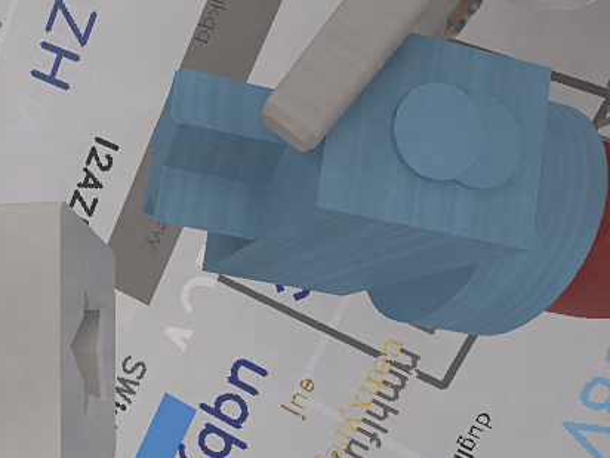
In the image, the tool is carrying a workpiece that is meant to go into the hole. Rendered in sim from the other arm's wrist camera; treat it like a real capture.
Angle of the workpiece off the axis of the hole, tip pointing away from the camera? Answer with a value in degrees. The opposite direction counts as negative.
-17
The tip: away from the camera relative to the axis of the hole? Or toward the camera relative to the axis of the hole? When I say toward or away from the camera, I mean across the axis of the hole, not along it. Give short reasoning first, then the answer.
Tip at [159, 151], hole at [92, 350]
Gap along the axis ≈ 11.8 mm
Pushed straight in, it lands at [91, 155]
Its miss has a component of 7.3 px away from the camera
Scale that way ≈ 1.2 px/mm
Offset = 7.3 / 1.2 = 6.1 mm
So: Away
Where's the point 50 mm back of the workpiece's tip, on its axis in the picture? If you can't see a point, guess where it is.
[424, 206]
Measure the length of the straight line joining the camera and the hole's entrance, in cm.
11.7 cm
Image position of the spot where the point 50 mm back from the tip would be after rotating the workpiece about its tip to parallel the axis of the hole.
[471, 134]
